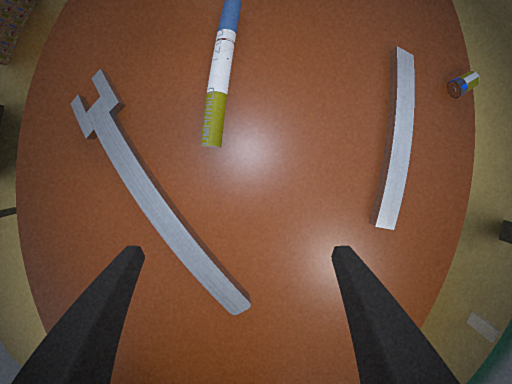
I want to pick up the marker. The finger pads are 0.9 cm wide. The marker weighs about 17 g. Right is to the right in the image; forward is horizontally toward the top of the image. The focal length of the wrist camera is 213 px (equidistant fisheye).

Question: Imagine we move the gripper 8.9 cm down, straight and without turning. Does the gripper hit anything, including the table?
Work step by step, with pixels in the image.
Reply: Path of the gripper's tip: [234, 255] to [243, 211]
Height above the table: 8.6 cm to -0.3 cm
After 7.5 cm, a finger hits the wrench at [180, 222].
Answer: Yes.

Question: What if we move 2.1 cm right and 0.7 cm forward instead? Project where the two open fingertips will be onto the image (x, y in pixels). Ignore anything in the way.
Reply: [184, 240] and [375, 233]

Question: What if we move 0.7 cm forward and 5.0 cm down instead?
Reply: [177, 213] and [306, 212]
